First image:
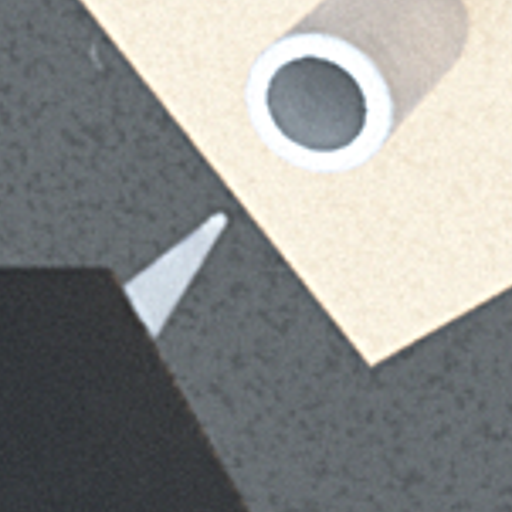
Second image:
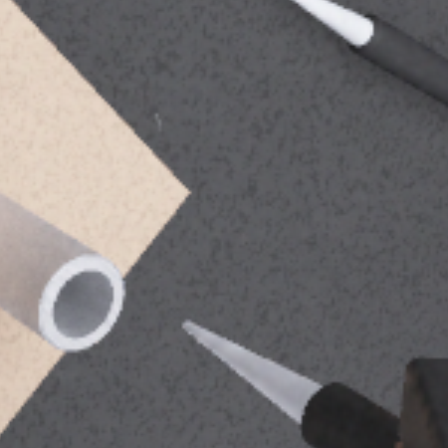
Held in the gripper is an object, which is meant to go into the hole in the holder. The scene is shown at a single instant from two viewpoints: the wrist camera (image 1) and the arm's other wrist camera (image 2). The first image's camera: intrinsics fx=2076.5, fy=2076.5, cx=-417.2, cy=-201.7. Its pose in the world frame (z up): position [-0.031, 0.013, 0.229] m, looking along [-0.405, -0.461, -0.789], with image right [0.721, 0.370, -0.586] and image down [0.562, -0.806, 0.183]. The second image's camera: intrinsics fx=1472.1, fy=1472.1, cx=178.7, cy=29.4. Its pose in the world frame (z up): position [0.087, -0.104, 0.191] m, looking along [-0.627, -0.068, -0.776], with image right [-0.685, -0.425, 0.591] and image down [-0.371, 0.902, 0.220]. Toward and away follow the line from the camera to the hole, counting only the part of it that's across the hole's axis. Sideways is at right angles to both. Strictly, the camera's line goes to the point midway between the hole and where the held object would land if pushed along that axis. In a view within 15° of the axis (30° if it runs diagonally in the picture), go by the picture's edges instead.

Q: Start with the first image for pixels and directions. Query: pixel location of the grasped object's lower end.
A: (219, 220)

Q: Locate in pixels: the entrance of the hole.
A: (315, 104)

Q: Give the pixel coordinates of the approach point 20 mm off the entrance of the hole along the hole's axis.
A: (247, 171)

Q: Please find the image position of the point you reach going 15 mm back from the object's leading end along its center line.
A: (162, 283)

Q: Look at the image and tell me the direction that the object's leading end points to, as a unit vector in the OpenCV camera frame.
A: [0.57, -0.20, 0.80]

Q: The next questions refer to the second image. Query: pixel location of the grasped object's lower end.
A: (186, 325)

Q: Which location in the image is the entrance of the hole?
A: (83, 304)

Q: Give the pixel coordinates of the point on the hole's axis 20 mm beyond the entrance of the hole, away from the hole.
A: (168, 361)

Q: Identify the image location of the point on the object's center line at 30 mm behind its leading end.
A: (342, 424)

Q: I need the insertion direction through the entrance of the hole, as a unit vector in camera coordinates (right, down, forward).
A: [-0.59, -0.22, 0.78]

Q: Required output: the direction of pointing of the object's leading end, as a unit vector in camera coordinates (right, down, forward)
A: [-0.57, -0.21, 0.79]

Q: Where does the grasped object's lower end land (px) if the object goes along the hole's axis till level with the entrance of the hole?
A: (96, 268)

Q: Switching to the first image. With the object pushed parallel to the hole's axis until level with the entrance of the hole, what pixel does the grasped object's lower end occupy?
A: (292, 147)
